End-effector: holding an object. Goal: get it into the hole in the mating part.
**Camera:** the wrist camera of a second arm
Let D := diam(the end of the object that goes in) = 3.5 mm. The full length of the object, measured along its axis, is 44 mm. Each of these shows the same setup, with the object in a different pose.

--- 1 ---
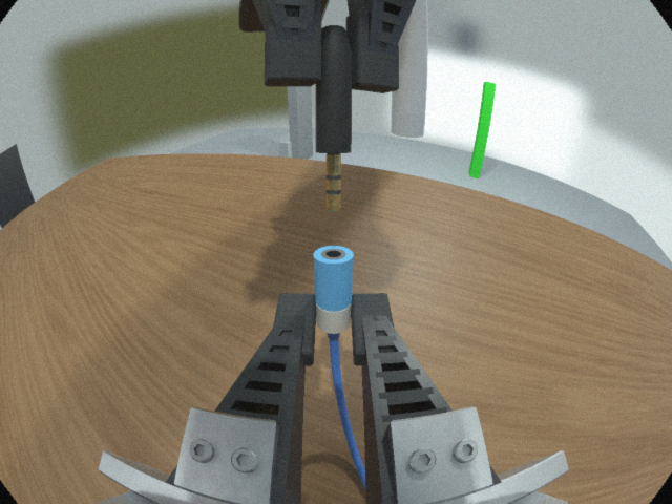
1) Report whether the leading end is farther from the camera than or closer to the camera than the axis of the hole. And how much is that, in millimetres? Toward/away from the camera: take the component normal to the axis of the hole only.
0.0 mm
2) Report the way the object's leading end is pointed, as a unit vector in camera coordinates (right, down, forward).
[0.00, 0.90, 0.44]

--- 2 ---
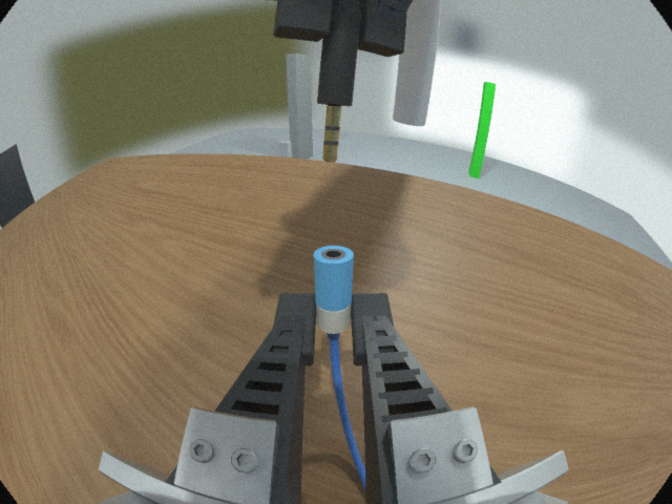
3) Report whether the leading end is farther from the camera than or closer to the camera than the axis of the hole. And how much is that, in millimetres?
Farther, 2.7 mm
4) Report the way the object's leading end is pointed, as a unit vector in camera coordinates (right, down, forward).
[-0.08, 0.87, 0.49]

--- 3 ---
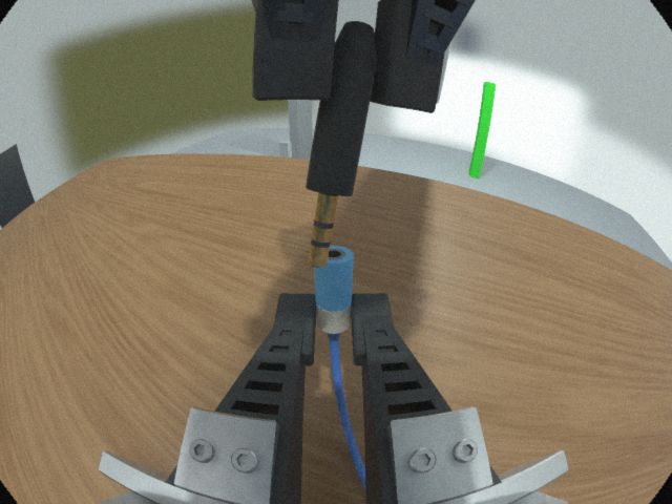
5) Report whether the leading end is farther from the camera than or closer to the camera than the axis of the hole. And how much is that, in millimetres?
Closer, 17.5 mm
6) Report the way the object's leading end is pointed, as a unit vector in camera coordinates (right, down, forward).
[-0.17, 0.92, 0.37]

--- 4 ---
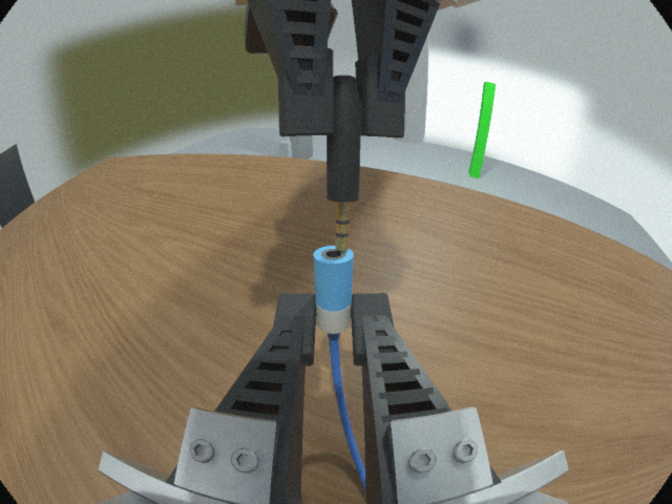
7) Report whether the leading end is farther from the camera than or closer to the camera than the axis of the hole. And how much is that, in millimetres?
Farther, 2.2 mm
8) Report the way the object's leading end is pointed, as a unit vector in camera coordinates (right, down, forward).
[0.00, 0.91, 0.41]

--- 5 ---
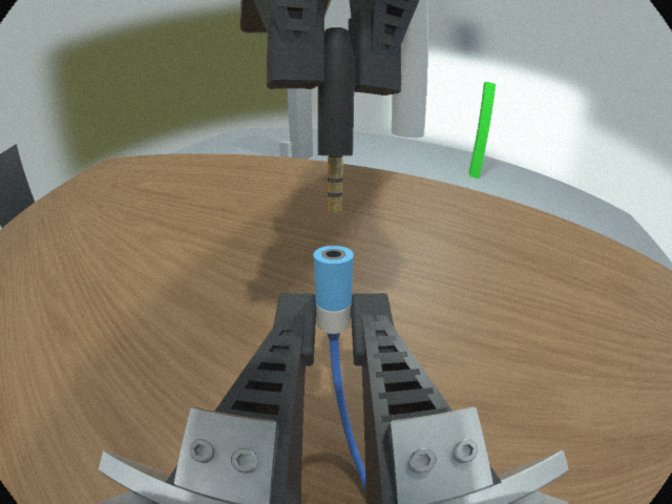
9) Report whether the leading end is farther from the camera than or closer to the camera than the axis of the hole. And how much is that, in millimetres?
Farther, 0.1 mm
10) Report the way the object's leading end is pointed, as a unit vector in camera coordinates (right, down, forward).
[-0.01, 0.90, 0.44]

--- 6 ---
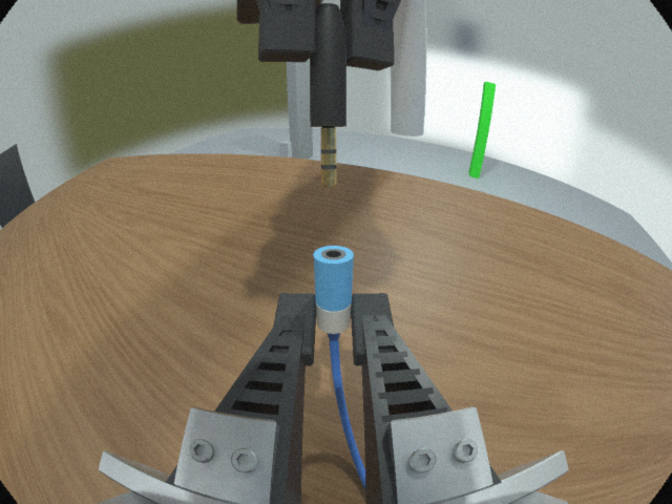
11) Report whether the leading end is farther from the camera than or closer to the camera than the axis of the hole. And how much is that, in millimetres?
Closer, 0.9 mm
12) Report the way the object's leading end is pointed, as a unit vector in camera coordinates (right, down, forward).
[0.01, 0.90, 0.43]

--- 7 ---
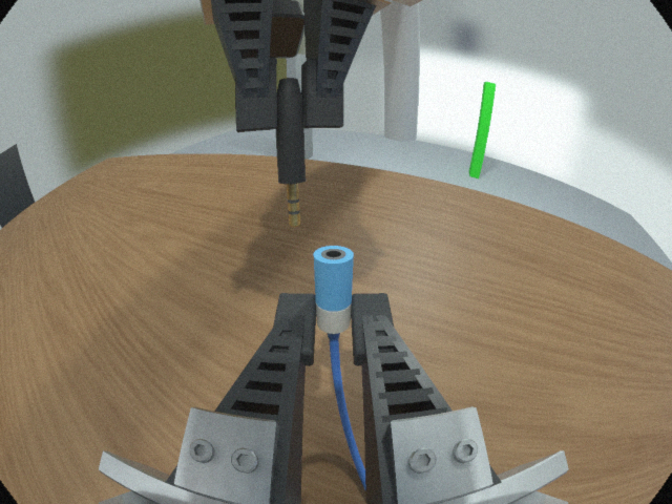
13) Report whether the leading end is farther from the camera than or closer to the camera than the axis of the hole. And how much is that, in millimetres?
Farther, 15.5 mm
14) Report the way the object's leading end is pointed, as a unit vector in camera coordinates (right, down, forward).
[0.01, 0.90, 0.44]

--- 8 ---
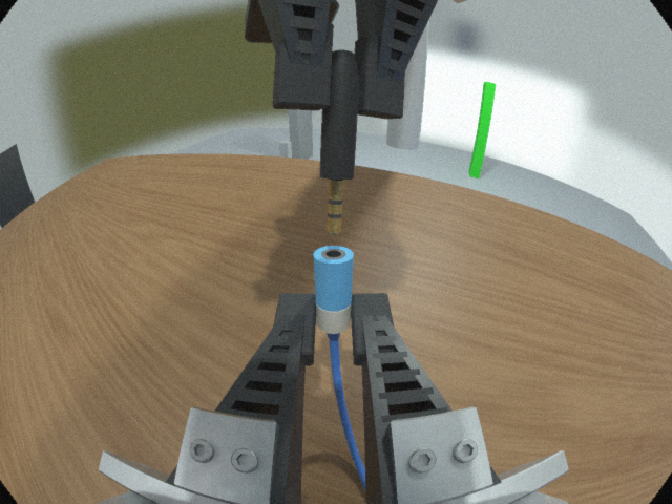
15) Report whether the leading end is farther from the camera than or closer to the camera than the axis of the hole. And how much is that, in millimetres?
Farther, 0.2 mm
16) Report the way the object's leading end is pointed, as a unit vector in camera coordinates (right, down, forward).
[-0.05, 0.91, 0.41]
